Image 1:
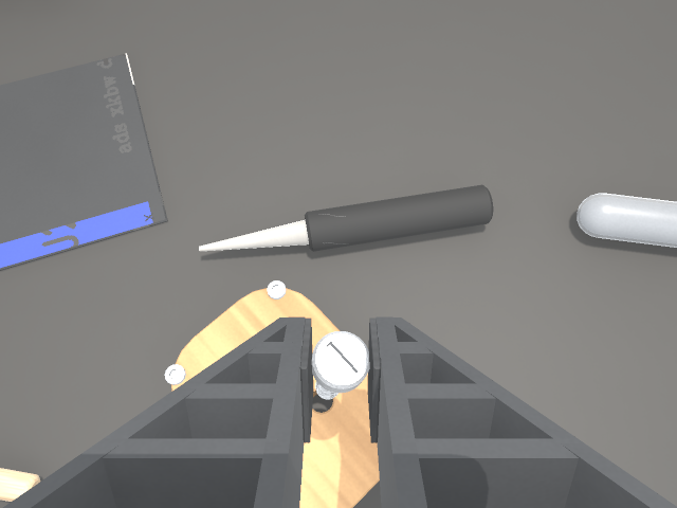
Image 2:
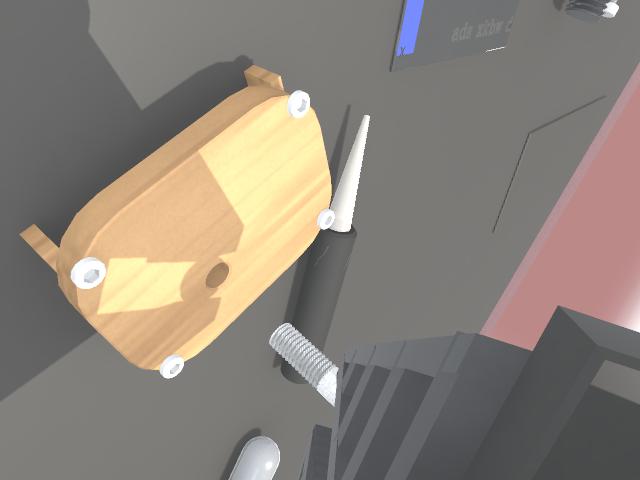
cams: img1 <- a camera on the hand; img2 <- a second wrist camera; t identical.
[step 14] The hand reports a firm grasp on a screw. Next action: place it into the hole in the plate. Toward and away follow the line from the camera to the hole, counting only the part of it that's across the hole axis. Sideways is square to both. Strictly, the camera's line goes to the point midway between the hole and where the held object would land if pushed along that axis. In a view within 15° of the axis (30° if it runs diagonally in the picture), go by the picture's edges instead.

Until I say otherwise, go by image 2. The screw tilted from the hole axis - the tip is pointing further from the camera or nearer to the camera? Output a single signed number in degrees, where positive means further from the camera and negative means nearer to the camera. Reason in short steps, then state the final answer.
If it were straight, the screw would be seen about 61° from end-on
It's seen about 67° from end-on
Its rear end leans 67 - 61 = 6° further from the camera, so its tip points nearer to the camera
Answer: -6
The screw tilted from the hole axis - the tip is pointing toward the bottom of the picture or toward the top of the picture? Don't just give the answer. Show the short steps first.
Tip at (279, 333)
10 mm back along its center line: (314, 366)
If it were straight, that would be at (315, 361)
The difference has a component of 4.4 px toward the bottom of the picture
At about 5.27 px/mm, that's 4.4 / 5.27 = 0.8 mm
Its rear end leans asin(0.8 / 10) = 5° that way, so its tip points toward the top of the picture
Answer: up
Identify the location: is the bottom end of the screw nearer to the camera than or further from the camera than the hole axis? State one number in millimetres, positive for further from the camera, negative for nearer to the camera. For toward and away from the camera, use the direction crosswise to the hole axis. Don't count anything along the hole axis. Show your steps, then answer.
Tip at (279, 333), hole at (219, 276)
Gap along the axis ≈ 20.1 mm
Pushed straight in, it lands at (217, 284)
Its miss has a component of 3.5 px further from the camera
Scale that way ≈ 2.77 px/mm
Offset = 3.5 / 2.77 = 1.3 mm
Answer: +1.3
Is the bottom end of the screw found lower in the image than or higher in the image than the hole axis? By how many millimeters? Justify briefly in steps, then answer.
Tip at (279, 333), hole at (219, 276)
Gap along the axis ≈ 20.1 mm
Pushed straight in, it lands at (217, 284)
Its miss has a component of 7.8 px toward the bottom of the picture
Scale that way ≈ 4.58 px/mm
Offset = 7.8 / 4.58 = 1.7 mm
Answer: lower, 1.7 mm
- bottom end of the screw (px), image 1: (327, 387)
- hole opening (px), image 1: (321, 400)
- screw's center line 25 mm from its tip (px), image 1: (340, 362)
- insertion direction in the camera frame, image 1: [0.00, 0.39, 0.92]
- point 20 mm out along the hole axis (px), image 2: (281, 324)
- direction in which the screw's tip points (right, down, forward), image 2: [-0.71, -0.55, 0.44]
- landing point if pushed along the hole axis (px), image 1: (329, 399)
